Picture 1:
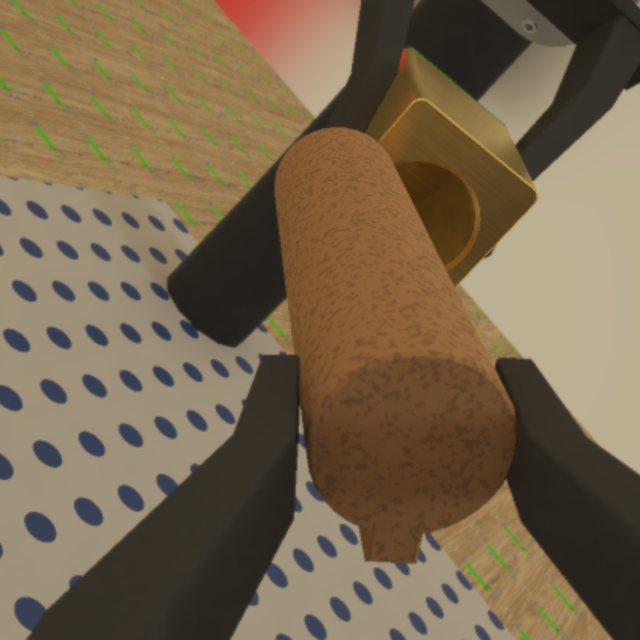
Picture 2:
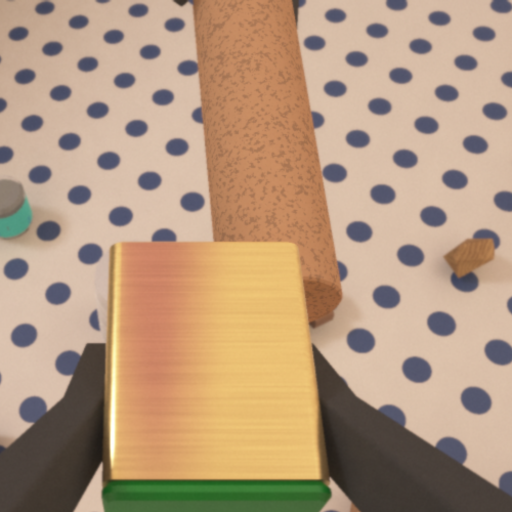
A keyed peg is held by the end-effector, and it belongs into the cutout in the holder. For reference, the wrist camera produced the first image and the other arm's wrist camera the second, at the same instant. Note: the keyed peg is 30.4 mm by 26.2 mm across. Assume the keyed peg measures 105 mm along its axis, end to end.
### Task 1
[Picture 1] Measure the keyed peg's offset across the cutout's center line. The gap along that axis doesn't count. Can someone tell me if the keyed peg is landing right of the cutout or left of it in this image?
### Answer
It's landing left of it.

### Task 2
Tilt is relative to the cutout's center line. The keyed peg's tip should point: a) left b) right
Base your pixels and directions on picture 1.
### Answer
b

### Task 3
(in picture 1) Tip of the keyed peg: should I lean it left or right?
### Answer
Right.

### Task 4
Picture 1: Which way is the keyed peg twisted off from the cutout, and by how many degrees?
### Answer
Counterclockwise, 31°

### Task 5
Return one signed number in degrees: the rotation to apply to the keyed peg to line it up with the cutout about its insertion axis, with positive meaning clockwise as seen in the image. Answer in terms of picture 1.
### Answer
31

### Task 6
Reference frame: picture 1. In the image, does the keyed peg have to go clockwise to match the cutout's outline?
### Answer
Yes.

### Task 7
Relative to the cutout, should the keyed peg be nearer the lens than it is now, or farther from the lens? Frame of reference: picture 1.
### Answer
Farther

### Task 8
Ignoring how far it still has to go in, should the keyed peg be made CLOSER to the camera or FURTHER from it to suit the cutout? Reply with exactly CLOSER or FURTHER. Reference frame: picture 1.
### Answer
FURTHER

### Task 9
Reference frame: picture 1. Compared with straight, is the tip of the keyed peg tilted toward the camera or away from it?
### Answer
The tip is tilted 2° away from the camera.

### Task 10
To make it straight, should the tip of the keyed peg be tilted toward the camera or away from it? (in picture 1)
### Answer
The tip should be tilted 2° toward the camera.
